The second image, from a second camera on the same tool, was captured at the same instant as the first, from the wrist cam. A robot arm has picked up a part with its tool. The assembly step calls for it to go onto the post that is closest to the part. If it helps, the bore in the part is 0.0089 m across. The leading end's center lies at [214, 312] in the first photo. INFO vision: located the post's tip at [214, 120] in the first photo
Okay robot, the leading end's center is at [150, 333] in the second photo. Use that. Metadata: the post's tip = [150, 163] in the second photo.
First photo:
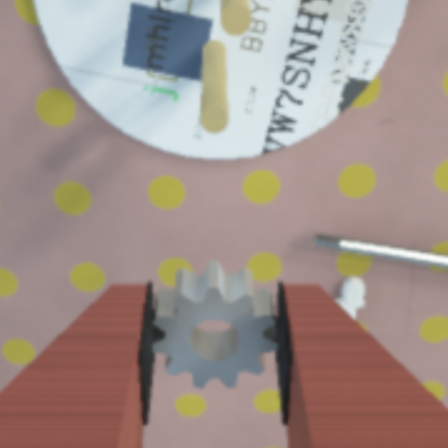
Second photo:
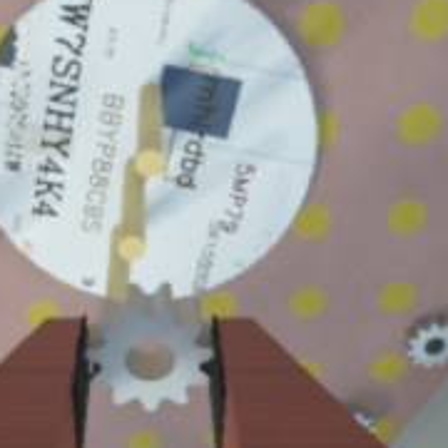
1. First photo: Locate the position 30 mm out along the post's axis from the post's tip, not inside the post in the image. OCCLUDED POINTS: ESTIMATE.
[214, 166]

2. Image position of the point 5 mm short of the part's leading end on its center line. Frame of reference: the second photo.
[150, 349]

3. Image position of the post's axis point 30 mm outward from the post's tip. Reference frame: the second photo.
[150, 210]

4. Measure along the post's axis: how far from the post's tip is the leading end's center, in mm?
87.7 mm

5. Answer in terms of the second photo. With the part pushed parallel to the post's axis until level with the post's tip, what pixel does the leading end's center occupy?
[149, 154]

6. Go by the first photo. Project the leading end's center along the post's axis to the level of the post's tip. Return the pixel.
[214, 129]

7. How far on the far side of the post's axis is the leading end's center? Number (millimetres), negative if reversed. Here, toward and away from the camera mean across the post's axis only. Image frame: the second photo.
-2.8

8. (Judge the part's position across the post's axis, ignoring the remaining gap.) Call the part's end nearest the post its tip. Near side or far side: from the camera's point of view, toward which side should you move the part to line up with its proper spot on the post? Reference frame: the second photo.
Far side

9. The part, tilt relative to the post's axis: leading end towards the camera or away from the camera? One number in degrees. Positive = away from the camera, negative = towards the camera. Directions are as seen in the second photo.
0.0
